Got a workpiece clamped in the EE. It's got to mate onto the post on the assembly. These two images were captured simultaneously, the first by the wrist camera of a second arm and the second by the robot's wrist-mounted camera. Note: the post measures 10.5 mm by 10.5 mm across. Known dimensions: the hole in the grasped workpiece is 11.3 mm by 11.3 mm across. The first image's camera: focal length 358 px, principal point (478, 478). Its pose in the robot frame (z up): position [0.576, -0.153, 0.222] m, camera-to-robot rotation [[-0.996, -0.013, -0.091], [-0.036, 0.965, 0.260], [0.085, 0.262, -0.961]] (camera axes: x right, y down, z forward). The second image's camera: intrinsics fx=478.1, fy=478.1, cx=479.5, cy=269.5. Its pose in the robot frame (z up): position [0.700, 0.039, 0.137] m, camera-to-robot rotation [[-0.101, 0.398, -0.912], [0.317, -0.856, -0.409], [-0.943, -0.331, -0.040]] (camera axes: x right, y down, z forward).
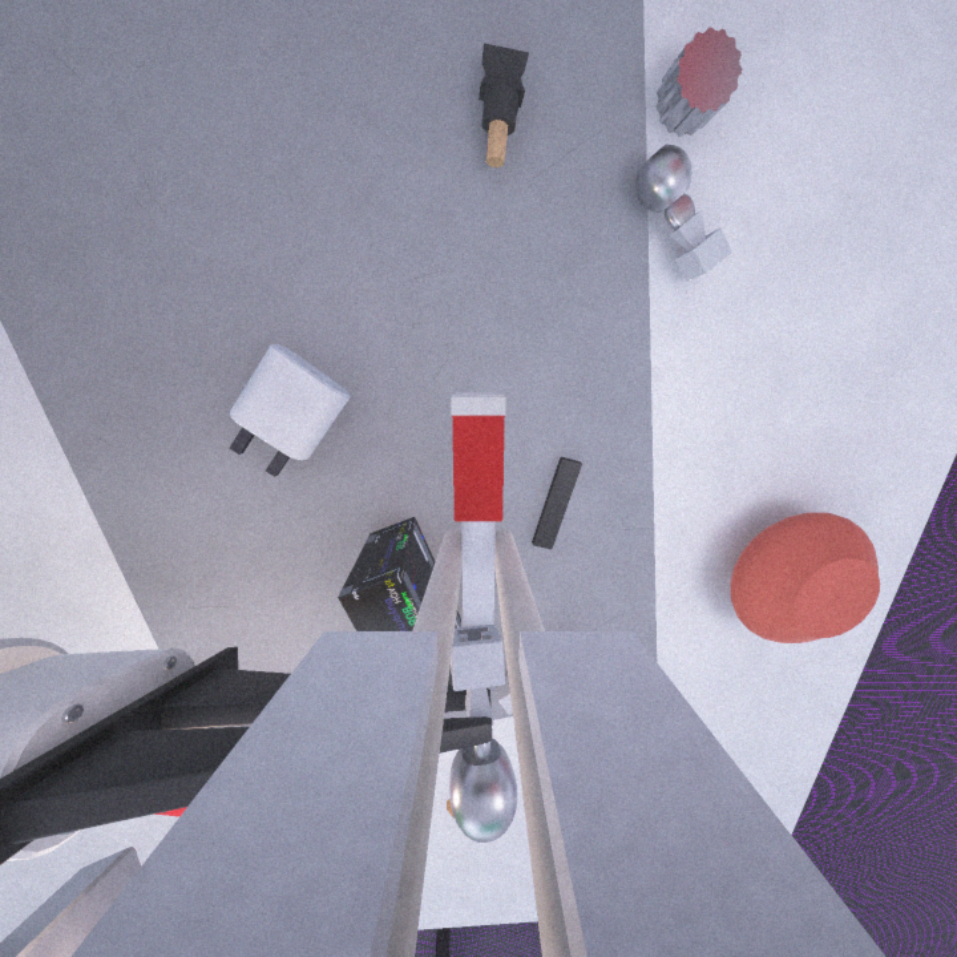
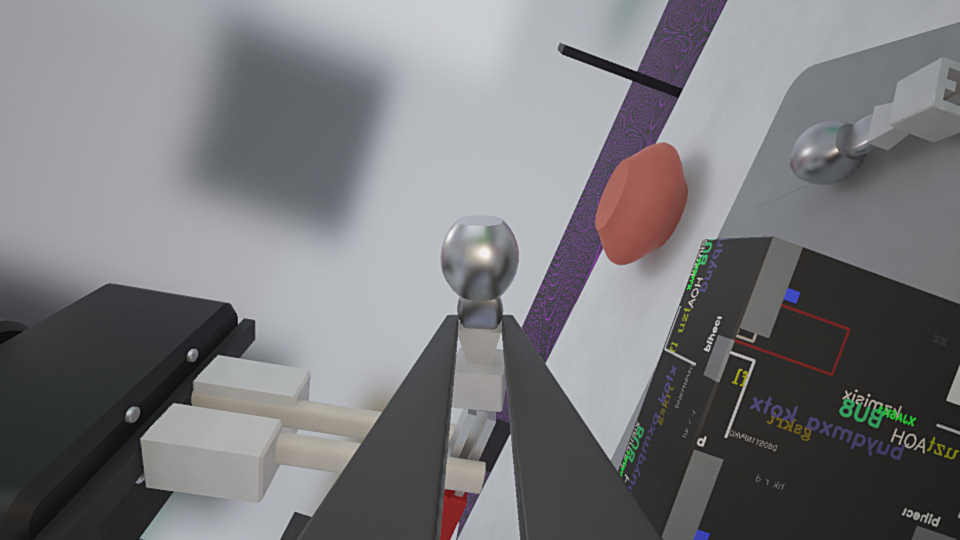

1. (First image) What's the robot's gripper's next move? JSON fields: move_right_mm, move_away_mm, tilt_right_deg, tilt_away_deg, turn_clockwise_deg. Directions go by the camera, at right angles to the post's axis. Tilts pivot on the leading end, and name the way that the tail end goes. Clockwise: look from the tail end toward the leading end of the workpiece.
{"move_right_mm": 1.4, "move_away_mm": 2.8, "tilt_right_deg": -3, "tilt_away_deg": 19, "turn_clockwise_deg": -8}

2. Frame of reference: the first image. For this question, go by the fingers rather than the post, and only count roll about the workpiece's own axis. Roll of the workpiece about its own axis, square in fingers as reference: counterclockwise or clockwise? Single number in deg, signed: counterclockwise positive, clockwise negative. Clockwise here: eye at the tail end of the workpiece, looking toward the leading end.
-7.9

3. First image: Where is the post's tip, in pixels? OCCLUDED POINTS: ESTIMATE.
(478, 614)

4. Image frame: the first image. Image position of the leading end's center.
(474, 634)

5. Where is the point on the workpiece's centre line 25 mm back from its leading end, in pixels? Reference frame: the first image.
(478, 708)

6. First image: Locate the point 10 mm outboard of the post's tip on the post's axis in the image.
(478, 638)

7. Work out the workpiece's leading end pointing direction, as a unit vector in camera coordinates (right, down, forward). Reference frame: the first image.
[-0.06, -1.00, 0.06]

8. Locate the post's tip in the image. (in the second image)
(482, 407)

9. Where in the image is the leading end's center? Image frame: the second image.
(480, 395)

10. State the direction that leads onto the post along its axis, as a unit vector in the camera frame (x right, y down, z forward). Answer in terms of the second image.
[-0.33, 0.87, 0.37]

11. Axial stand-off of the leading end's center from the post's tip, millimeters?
6 mm

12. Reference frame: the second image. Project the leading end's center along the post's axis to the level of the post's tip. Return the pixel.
(474, 408)

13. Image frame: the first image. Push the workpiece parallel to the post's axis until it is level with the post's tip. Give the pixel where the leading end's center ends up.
(474, 620)

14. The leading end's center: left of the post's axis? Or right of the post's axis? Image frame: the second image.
left

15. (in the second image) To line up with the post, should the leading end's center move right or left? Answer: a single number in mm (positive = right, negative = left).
2
